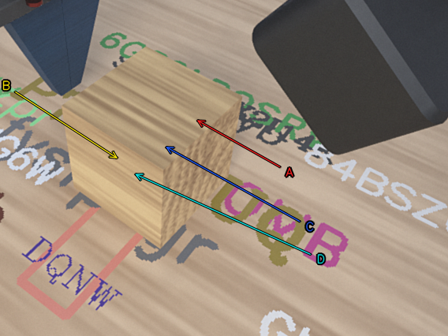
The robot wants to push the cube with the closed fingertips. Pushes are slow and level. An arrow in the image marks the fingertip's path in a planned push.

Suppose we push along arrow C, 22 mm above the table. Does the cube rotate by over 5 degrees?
No
